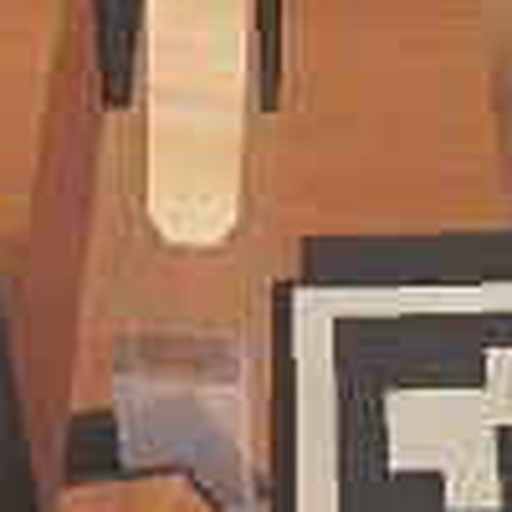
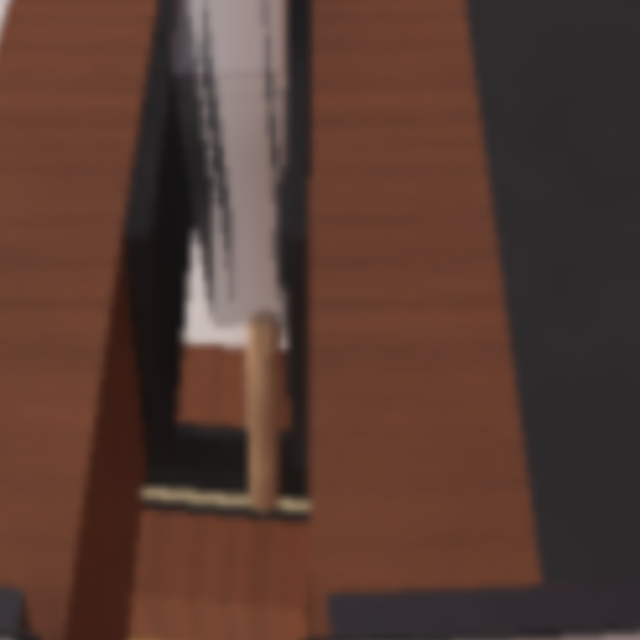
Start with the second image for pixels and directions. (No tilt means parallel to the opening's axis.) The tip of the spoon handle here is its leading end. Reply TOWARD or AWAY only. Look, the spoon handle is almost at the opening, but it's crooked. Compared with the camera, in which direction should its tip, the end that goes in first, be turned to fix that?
AWAY
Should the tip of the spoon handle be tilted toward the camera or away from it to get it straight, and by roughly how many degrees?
Away from the camera, 3.4°
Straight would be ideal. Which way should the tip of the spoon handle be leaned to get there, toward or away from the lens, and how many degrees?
Away from the lens, 3.4°
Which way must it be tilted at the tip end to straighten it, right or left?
left
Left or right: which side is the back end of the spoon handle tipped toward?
Left
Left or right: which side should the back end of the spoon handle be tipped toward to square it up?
Right
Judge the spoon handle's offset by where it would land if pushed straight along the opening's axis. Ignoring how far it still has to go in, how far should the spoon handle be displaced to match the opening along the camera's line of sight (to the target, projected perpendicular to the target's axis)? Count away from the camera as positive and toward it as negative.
-2.0 mm
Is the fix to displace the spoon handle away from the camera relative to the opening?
No
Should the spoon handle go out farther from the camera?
No
